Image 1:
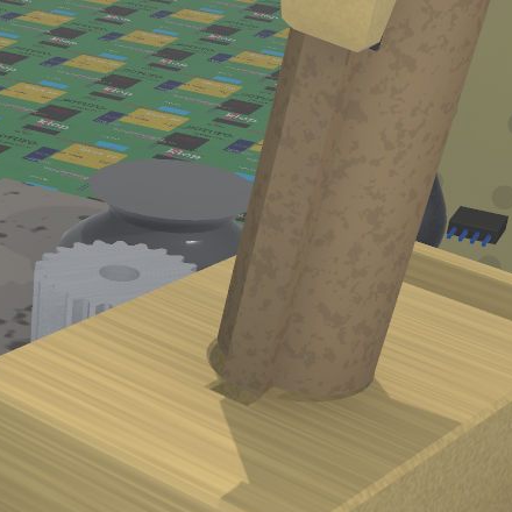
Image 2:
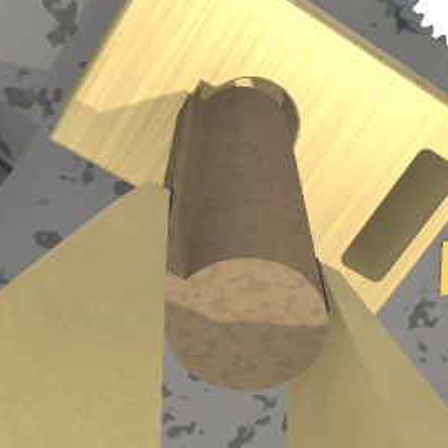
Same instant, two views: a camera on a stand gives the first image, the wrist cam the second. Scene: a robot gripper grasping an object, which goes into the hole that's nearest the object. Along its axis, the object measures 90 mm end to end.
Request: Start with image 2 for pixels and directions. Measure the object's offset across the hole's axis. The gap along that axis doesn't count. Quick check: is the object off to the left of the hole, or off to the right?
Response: It's off to the left.

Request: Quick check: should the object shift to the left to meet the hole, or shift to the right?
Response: It should shift to the right.

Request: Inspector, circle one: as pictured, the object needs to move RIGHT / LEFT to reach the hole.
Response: Right

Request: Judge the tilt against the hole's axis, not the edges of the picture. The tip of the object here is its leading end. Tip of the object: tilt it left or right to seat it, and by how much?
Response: Left by 4.8°

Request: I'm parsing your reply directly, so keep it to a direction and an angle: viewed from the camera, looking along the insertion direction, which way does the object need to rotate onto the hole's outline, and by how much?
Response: clockwise 4.1°

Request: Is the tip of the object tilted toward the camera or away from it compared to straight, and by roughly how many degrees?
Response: Toward the camera, 4.4°

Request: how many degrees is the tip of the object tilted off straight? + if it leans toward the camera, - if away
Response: +4.4°
